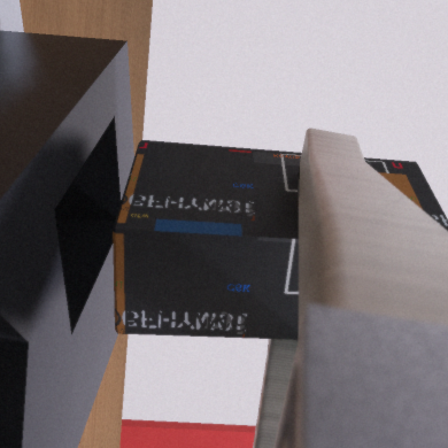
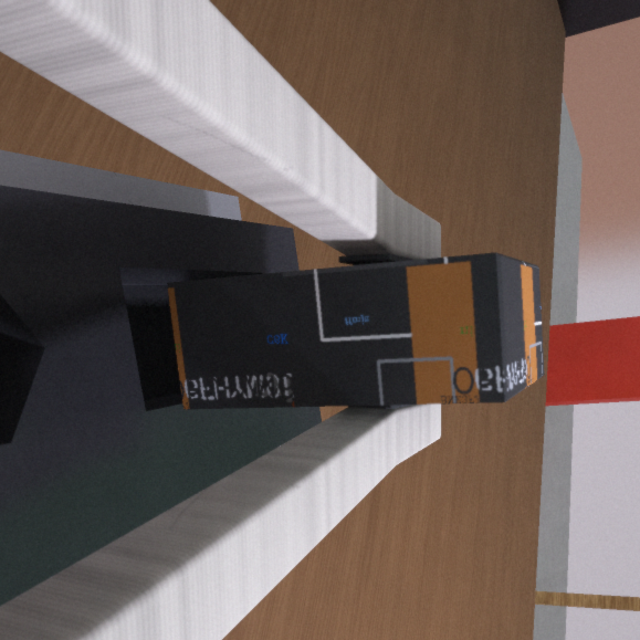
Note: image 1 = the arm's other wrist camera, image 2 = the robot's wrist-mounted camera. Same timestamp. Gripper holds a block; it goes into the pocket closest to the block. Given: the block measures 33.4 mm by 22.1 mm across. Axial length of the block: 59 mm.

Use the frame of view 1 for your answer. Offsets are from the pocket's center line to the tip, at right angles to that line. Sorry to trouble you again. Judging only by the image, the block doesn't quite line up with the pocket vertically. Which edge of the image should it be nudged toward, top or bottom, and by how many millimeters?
Top, 2.0 mm

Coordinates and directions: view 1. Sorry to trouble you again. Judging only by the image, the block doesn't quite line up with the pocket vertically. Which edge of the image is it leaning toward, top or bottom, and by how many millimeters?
Bottom, 2.0 mm

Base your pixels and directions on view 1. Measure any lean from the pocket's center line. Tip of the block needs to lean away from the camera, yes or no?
Yes

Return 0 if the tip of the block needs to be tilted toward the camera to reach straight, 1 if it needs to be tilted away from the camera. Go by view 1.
1

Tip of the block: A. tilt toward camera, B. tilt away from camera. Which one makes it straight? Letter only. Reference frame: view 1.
B

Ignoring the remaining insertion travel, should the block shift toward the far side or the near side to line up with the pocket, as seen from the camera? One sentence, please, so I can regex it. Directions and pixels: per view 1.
It should shift toward the near side.

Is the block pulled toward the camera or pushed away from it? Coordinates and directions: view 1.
pushed

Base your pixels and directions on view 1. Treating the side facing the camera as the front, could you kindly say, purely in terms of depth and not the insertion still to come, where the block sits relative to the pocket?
Behind it
